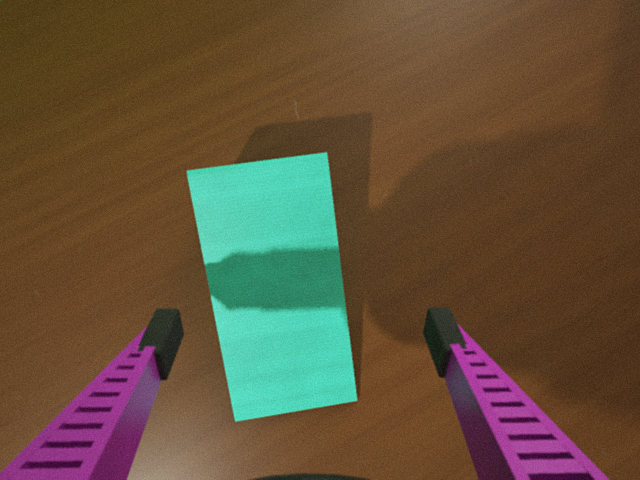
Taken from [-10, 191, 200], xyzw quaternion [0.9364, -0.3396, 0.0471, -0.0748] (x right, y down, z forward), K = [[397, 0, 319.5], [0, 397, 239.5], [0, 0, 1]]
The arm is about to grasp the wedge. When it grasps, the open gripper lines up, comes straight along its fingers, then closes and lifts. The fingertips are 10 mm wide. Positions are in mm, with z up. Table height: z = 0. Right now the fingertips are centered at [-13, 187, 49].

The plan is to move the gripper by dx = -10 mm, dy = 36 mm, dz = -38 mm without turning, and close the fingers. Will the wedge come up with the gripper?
No
